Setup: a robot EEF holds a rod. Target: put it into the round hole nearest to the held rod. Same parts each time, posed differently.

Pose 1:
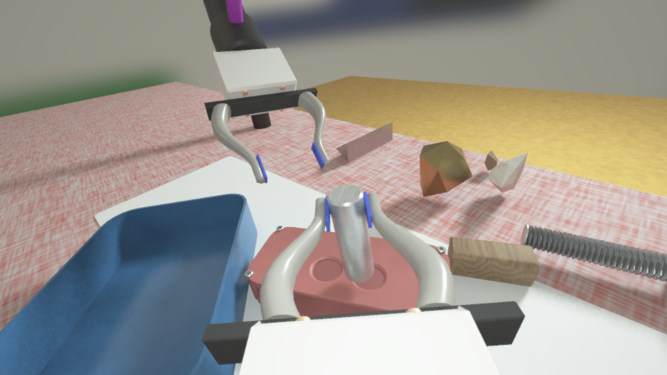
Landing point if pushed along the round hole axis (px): [360, 279]
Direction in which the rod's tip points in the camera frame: [0.18, 0.83, 0.53]

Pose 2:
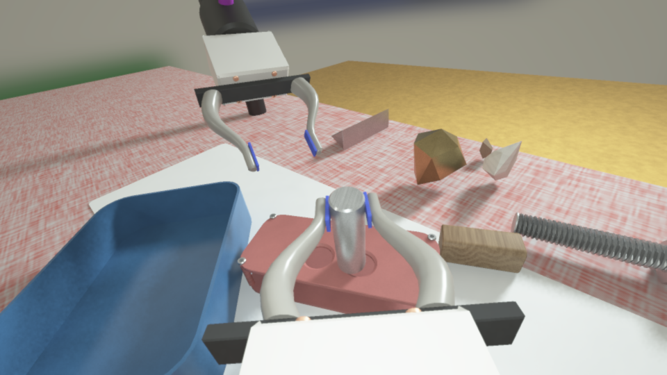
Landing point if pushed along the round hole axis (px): [351, 263]
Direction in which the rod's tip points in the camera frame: [0.09, 0.74, 0.67]

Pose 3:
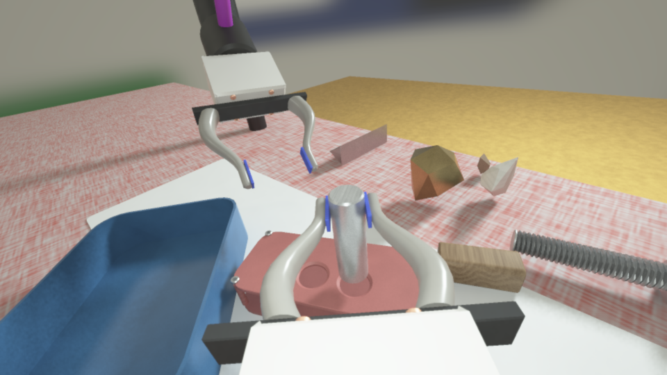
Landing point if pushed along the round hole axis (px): [354, 282]
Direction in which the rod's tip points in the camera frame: [0.11, 0.84, 0.53]

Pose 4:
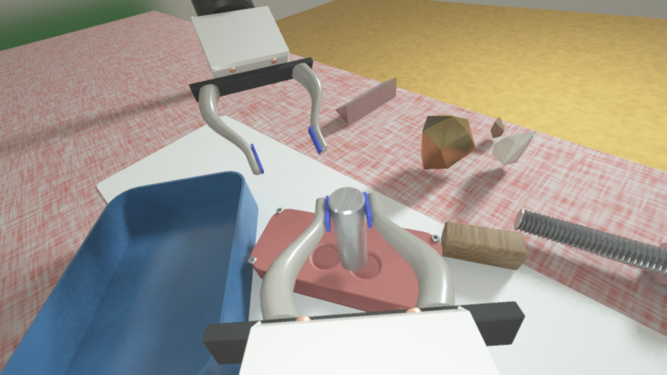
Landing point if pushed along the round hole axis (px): [354, 266]
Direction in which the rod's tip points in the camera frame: [0.11, 0.70, 0.70]

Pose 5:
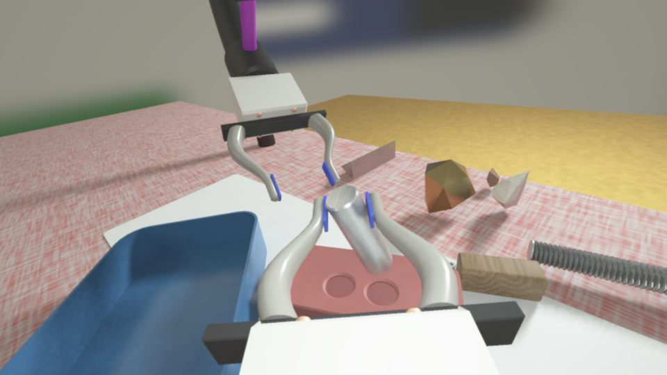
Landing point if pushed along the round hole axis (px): [379, 288]
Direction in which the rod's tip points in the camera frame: [0.42, 0.73, 0.55]

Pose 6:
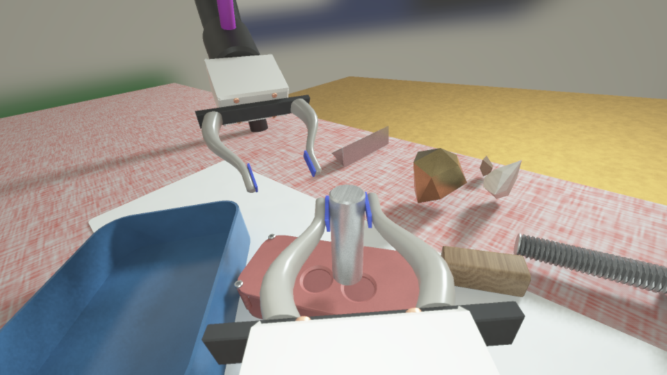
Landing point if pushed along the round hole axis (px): [348, 287]
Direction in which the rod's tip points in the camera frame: [0.03, 0.86, 0.50]

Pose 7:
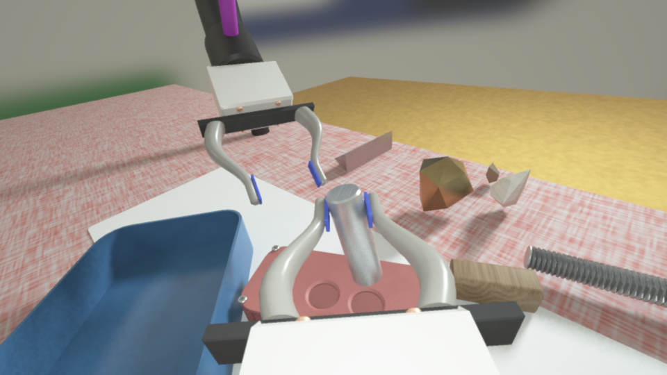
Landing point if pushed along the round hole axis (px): [368, 294]
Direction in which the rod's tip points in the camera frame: [0.27, 0.86, 0.44]

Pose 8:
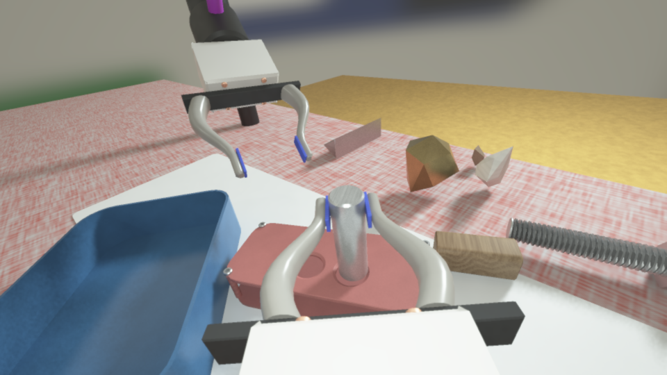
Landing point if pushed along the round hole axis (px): [353, 270]
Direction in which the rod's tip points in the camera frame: [0.11, 0.82, 0.56]
